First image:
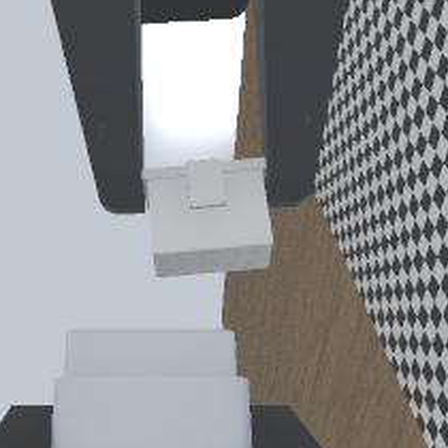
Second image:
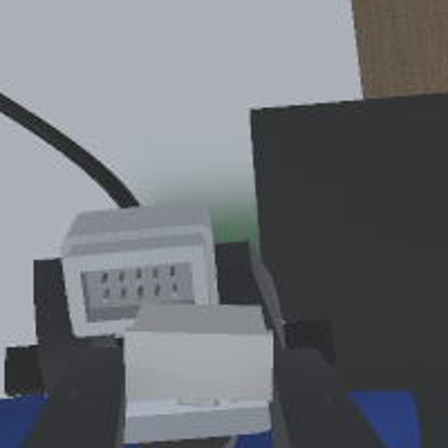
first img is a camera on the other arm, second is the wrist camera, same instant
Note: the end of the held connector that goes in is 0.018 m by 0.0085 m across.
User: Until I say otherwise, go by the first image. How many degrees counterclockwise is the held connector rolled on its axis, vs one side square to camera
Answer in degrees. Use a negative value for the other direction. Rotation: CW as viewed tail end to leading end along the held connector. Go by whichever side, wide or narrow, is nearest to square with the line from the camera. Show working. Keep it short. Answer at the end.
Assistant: Across its leading end, its midline runs from (154, 266) to (271, 256)
Square to the camera, that would run from (154, 268) to (271, 254)
So it's rolled about 3° counterclockwise
So: 3
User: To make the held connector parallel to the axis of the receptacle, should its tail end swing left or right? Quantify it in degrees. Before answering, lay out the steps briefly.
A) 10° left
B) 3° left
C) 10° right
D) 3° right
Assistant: Leading end at (212, 261)
10 mm back along its center line: (206, 206)
If it were straight, that would be at (209, 202)
The difference has a component of 3.5 px left
At about 6.28 px/mm, that's 3.5 / 6.28 = 0.6 mm
Its tail end leans asin(0.6 / 10) = 3° that way, so its leading end points right
So: D
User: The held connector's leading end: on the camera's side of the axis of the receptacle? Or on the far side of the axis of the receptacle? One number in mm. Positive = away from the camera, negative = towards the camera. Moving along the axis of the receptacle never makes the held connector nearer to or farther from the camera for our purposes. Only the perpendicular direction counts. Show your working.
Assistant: The first image: leading end at (212, 261), receptacle at (149, 341)
The second image: leading end at (200, 330), receptacle at (138, 292)
Let g be the gap along the axis, d the offset away from the first image's camera, and s the offset to the right in the first image
s ≈ 10.0 mm
In the first image it looks 12.4 mm out along the axis: 0.97 g - 0.25 d + 0.01 s = 12.4
In the second image it looks 4.5 mm out along the axis: 0.37 g - 0.92 d - 0.13 s = 4.5
Solving: g = 12.3 mm, d = -1.3 mm
So: -1.3
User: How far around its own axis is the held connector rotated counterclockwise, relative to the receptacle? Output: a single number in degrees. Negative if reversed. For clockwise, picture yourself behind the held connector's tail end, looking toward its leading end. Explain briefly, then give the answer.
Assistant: Across its leading end, its midline runs from (154, 266) to (271, 256)
Matched to the receptacle, that would run from (154, 263) to (270, 258)
So it's rolled about 6° clockwise
So: -6
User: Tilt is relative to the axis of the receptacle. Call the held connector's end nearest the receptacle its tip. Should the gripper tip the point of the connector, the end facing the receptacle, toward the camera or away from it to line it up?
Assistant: Away from it
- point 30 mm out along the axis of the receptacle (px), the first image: (147, 167)
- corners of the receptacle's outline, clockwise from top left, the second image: (79, 272), (190, 261), (196, 313), (87, 322)
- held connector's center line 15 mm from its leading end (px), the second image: (198, 365)
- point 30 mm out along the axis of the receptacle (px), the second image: (127, 378)
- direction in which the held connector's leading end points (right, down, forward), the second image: [0.08, -0.14, 0.99]
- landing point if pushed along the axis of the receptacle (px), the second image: (197, 300)
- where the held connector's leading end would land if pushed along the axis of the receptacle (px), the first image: (215, 338)
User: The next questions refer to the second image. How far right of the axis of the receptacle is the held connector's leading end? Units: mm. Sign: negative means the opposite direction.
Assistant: 10.1
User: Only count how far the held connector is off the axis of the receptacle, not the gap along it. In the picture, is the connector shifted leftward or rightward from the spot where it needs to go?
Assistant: It's shifted rightward.
